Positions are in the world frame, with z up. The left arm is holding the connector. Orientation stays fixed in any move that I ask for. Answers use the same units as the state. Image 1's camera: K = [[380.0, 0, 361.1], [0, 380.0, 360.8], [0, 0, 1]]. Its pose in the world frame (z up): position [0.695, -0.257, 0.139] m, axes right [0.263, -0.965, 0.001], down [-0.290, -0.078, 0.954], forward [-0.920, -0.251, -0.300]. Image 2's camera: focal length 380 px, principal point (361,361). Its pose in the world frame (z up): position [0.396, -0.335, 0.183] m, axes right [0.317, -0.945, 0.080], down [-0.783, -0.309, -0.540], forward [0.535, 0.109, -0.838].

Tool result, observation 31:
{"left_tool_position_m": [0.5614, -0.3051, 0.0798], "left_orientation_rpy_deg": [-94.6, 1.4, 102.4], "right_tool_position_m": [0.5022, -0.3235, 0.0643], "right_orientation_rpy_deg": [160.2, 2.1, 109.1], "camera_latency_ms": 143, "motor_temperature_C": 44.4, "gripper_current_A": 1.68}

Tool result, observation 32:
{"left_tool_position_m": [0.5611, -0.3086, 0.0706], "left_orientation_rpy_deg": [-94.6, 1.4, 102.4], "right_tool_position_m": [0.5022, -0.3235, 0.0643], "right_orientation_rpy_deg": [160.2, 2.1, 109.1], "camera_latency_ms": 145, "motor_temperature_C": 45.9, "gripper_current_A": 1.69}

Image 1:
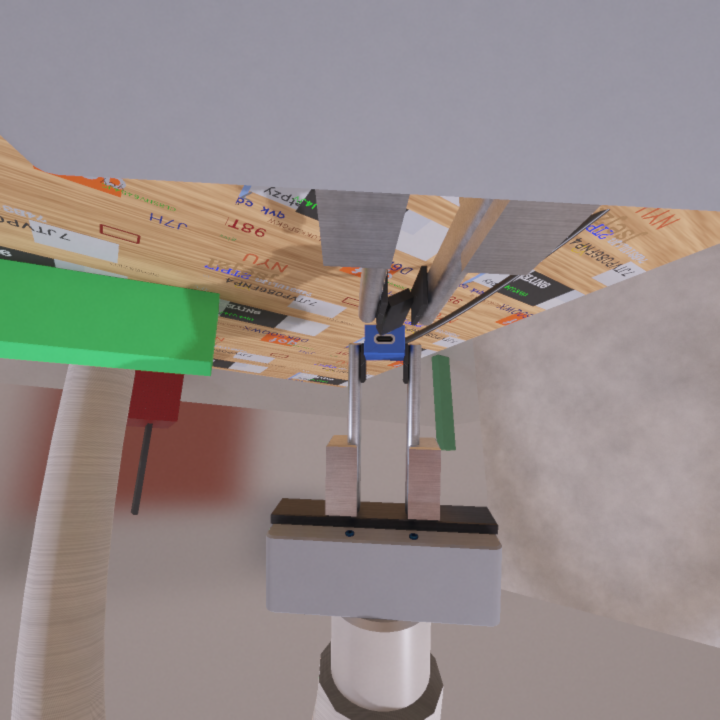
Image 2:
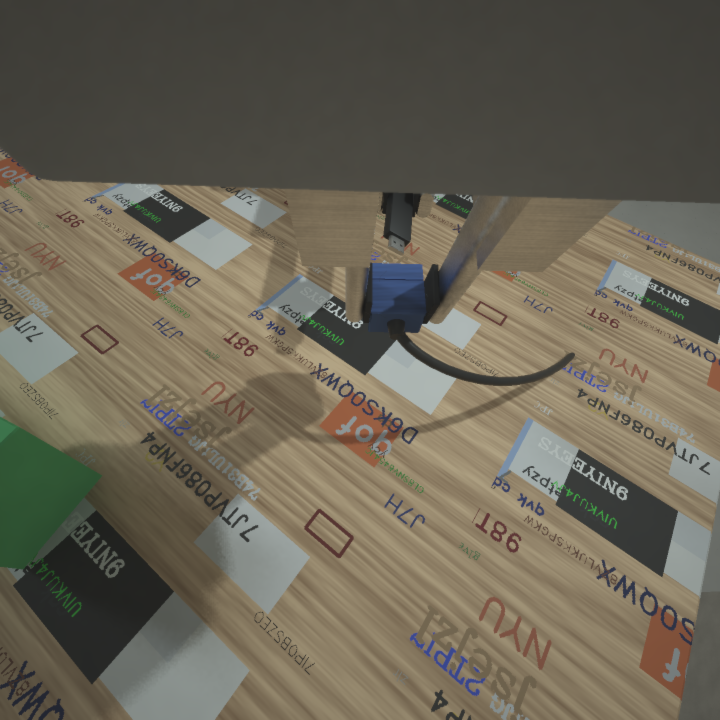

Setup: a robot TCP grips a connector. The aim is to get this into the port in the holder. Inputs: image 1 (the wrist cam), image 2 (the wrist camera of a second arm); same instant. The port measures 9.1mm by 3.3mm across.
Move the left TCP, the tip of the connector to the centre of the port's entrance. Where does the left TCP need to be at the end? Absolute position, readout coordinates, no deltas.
[0.5475, -0.3117, 0.0695]
